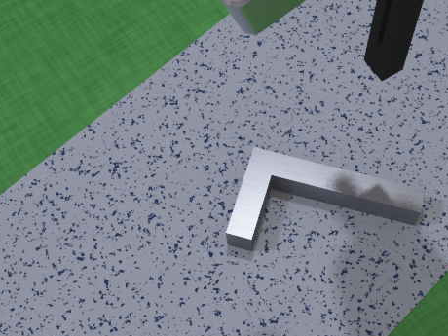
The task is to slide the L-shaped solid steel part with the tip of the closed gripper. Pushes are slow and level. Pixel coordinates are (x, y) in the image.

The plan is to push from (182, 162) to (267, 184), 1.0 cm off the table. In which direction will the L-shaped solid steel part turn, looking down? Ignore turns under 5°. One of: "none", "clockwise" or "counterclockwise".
none
